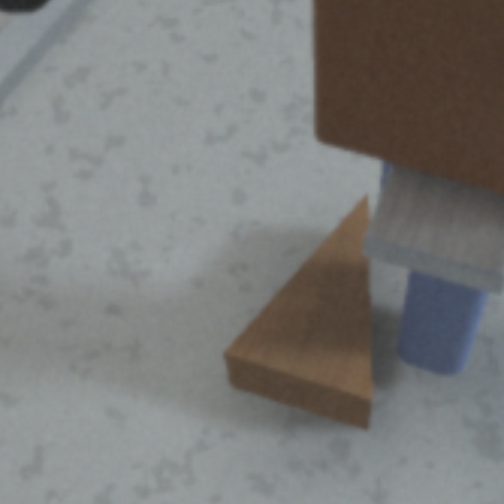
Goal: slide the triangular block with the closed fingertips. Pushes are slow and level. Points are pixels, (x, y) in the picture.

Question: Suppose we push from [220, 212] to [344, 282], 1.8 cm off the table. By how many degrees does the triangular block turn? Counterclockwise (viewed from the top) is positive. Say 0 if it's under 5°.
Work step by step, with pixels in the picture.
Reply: In the picture, it goes mostly right.
The center of mass is at [322, 329]. Projected to the push's height, it's at [322, 320].
The push's line passes above the center of mass.
Pushing right, above the center of mass, turns it clockwise.
Answer: -36
